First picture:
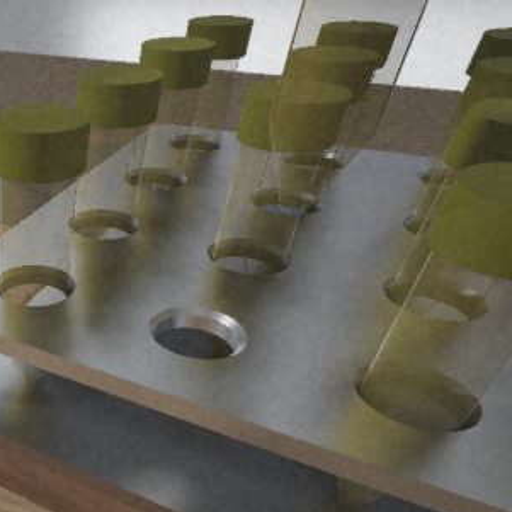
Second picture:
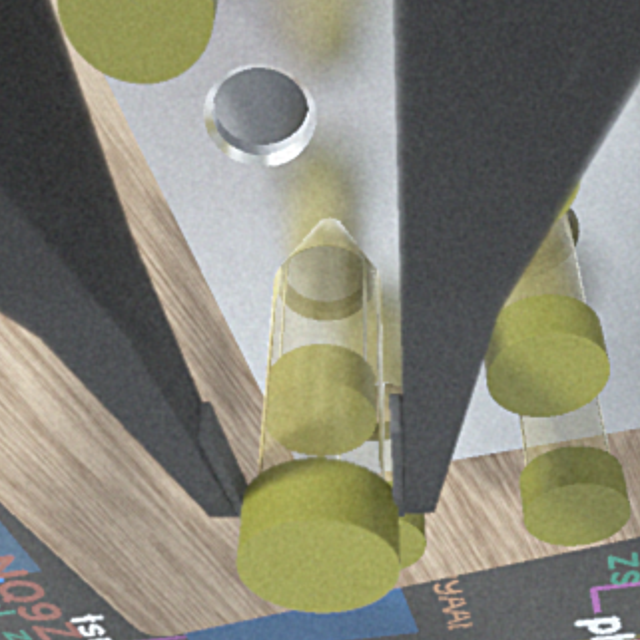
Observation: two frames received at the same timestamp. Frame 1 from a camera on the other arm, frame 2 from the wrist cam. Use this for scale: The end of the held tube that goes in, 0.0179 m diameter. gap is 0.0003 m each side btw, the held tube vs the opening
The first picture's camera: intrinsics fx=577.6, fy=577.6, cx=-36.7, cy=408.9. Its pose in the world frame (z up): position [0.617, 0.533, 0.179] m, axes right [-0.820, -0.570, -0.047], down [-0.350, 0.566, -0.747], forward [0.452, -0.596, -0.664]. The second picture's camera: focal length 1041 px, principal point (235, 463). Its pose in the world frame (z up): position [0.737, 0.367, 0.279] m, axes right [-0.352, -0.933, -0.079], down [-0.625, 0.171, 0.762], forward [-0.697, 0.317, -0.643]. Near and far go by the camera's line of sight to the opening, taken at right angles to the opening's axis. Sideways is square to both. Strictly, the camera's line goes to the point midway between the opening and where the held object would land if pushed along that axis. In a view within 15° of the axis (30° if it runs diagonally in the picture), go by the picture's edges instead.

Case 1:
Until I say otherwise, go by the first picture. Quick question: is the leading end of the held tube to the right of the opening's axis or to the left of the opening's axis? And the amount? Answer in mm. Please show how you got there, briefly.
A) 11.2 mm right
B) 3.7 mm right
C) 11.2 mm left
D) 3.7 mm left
Tip at (292, 209), opening at (197, 331)
Gap along the axis ≈ 26.3 mm
Pushed straight in, it lands at (255, 319)
Its miss has a component of 52.5 px to the right
Scale that way ≈ 4.68 px/mm
Offset = 52.5 / 4.68 = 11.2 mm
=> A

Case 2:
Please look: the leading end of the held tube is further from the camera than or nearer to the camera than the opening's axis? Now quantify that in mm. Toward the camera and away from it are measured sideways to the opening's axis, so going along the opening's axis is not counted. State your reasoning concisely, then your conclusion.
The first picture: tip at (292, 209), opening at (197, 331)
The second picture: tip at (329, 228), opening at (259, 117)
Let g be the gap along the axis, d the offset away from the first picture's camera, and s the offset to the right in the first picture
s ≈ 11.2 mm
In the first picture it looks 27.2 mm out along the axis: 0.84 g + 0.53 d - 0.02 s = 27.2
In the second picture it looks 14.4 mm across the axis (right is positive): 0.83 d + 0.55 s = 14.4
Solving: g = 26.4 mm, d = 9.9 mm
=> further, 9.9 mm
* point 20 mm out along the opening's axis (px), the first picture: (218, 250)
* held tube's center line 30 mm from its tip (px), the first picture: (351, 35)
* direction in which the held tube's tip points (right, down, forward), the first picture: [0.05, 0.75, 0.66]
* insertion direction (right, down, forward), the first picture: [0.05, 0.75, 0.66]
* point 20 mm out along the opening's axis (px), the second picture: (252, 179)
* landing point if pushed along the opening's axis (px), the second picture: (332, 144)

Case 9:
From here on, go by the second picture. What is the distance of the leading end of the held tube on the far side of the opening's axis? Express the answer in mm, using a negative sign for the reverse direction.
4.8
